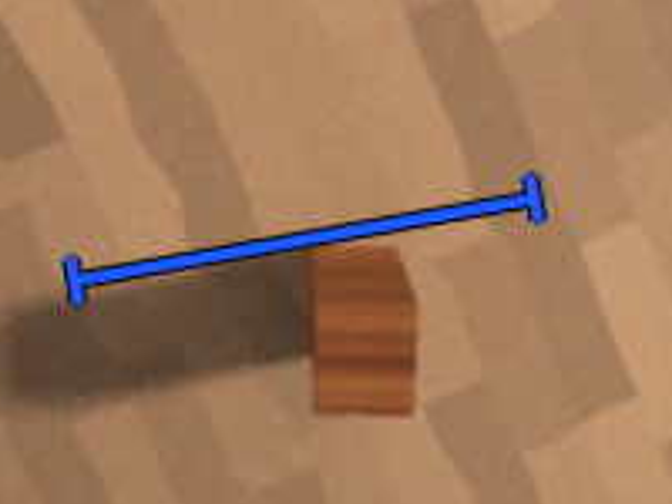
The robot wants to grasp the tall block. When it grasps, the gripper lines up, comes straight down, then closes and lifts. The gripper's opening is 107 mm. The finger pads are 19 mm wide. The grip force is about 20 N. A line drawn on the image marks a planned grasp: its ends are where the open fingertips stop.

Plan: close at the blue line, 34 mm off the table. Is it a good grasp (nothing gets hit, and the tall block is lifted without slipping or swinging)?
No.
